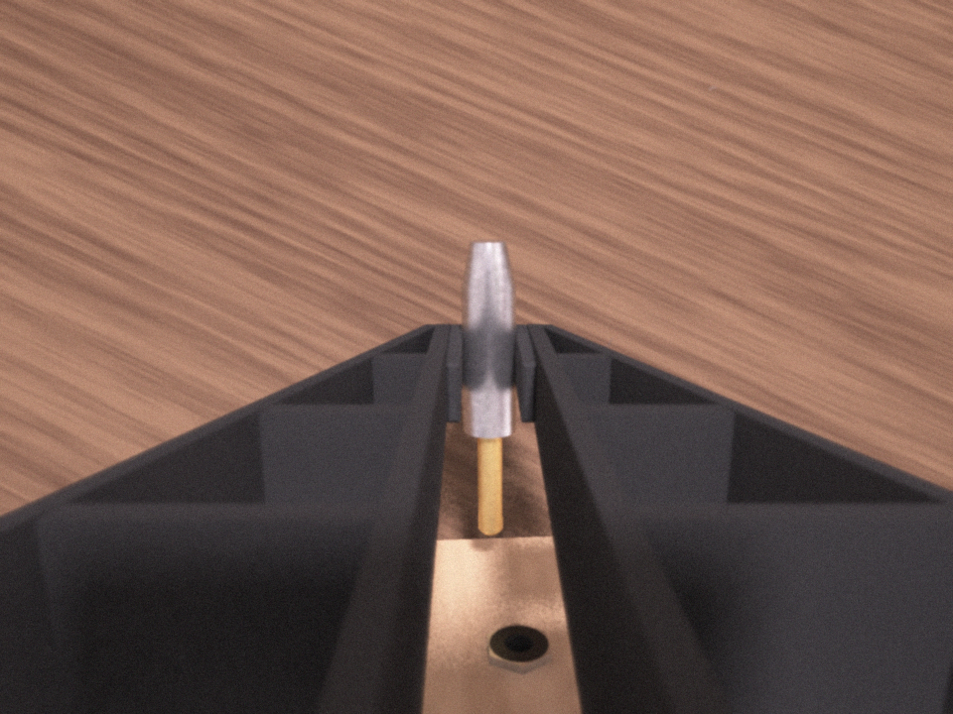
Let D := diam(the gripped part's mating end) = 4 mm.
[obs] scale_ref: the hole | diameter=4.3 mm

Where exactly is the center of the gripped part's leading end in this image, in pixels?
x=490, y=531
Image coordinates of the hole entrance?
x=519, y=643
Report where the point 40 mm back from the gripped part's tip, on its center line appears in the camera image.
x=488, y=294
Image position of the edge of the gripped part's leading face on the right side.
x=499, y=531
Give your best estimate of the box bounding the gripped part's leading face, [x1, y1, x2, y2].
[482, 527, 499, 535]
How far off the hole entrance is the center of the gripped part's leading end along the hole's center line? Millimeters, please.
9.0 mm
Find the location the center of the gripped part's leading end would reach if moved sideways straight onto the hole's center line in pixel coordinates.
x=519, y=589
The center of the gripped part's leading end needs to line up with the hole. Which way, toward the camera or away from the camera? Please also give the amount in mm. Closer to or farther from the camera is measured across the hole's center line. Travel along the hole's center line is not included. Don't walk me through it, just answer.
Toward, 17.5 mm
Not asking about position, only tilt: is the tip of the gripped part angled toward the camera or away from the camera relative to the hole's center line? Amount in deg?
Toward, 1.4°
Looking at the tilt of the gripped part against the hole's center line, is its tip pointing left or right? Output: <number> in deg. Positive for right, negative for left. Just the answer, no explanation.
+0.8
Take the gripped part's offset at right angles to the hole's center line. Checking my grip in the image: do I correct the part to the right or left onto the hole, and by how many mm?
Right, 4.6 mm
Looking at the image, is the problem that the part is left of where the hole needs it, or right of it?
It's left of it.
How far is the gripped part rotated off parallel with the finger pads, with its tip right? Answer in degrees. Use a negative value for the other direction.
+0.7
